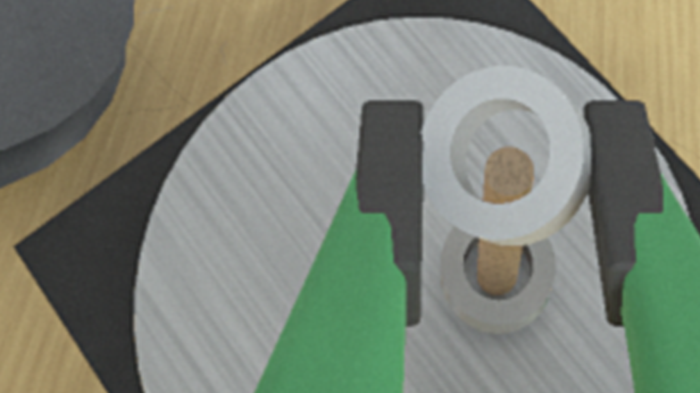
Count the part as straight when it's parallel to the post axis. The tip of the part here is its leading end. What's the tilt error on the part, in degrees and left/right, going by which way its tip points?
15° right

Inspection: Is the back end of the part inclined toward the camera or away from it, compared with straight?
The back end is inclined 12° toward the camera.

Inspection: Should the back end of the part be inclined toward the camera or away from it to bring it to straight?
The back end should be inclined 12° away from the camera.

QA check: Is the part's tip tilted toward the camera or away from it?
The tip is tilted 12° away from the camera.

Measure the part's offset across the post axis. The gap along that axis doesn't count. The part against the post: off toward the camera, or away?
toward the camera

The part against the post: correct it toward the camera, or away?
away
